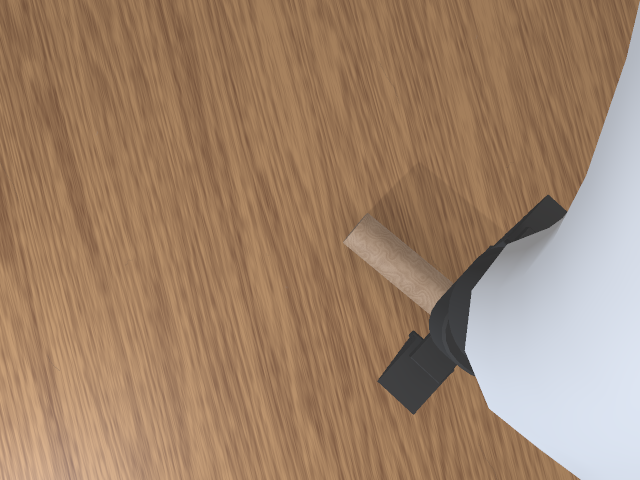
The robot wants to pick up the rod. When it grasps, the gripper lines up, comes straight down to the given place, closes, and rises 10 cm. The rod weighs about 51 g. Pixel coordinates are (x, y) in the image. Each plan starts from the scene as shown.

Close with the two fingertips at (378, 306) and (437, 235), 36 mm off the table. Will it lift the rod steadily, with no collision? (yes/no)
no

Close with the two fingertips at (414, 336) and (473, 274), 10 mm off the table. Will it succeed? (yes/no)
yes

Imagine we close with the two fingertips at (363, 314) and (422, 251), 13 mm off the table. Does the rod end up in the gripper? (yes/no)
yes

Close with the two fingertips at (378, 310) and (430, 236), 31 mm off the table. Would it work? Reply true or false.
false

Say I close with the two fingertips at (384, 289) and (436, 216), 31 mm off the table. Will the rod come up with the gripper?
No.

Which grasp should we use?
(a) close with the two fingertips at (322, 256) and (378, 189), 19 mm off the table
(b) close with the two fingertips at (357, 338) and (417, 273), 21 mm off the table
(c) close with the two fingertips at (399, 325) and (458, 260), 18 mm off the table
(c)

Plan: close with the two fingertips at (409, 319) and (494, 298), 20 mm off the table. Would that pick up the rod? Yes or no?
No
